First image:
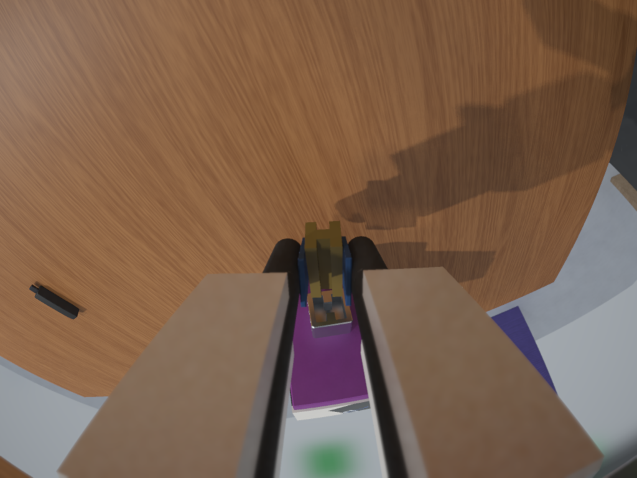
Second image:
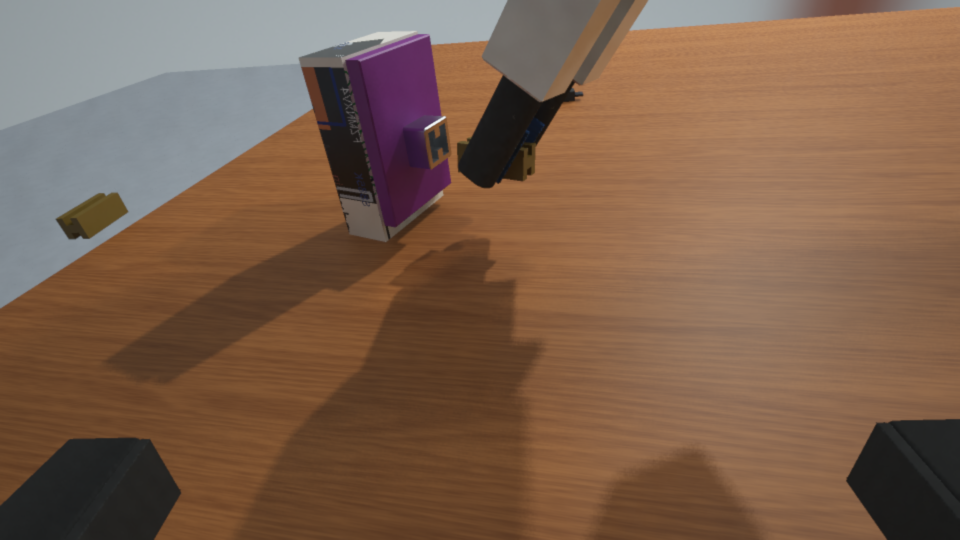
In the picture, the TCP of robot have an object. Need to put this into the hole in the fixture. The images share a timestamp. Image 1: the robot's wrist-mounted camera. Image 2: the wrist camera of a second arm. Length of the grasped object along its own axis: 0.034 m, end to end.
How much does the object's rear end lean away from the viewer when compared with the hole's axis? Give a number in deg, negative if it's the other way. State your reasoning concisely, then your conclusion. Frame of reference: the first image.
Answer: Tip at [326, 284]
30 mm back along its center line: [323, 240]
If it were straight, that would be at [325, 241]
The difference has a component of 1.4 px away from the viewer
At about 1.9 px/mm, that's 1.4 / 1.9 = 0.7 mm
Its rear end leans asin(0.7 / 30) = 1° that way, so its tip points toward the viewer
Answer: 1
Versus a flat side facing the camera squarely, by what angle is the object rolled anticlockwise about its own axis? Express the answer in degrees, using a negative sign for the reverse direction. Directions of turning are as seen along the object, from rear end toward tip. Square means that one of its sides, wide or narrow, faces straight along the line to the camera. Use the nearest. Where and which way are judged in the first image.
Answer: -2
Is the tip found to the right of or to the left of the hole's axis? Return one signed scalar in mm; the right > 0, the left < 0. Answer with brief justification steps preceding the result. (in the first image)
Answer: Tip at [326, 284], hole at [329, 307]
Gap along the axis ≈ 13.6 mm
Pushed straight in, it lands at [326, 299]
Its miss has a component of 2.1 px to the left
Scale that way ≈ 2.01 px/mm
Offset = 2.1 / 2.01 = 1.0 mm
Answer: -1.0
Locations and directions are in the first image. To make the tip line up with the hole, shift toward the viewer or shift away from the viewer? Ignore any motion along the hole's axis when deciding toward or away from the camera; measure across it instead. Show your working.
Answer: The first image: tip at [326, 284], hole at [329, 307]
The second image: tip at [464, 154], hole at [438, 143]
Let g be the gap along the axis, d the offset away from the first image's camera, and s the offset to the right in the first image
s ≈ -1.1 mm
In the first image it looks 10.6 mm out along the axis: 0.49 g + 0.87 d + 0.01 s = 10.6
In the second image it looks 12.6 mm out along the axis: 0.84 g + 0.14 d - 0.53 s = 12.6
Solving: g = 13.5 mm, d = 4.6 mm
Answer: toward
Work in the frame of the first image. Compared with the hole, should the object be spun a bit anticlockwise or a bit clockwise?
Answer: anticlockwise
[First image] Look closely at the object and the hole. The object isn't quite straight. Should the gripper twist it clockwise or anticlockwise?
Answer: anticlockwise
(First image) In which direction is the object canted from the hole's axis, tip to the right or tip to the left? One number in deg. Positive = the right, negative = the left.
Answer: 1
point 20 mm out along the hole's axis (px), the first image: [328, 284]
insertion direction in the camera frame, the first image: [0.03, 0.67, 0.74]
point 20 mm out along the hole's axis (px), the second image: [474, 146]
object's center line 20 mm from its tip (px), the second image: [502, 158]
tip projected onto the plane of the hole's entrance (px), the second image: [440, 151]
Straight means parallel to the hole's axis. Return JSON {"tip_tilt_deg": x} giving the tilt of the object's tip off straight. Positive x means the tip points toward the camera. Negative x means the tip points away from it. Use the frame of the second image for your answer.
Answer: {"tip_tilt_deg": 2}
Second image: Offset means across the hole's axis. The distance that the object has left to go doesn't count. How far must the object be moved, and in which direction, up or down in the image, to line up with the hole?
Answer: 4.0 mm up
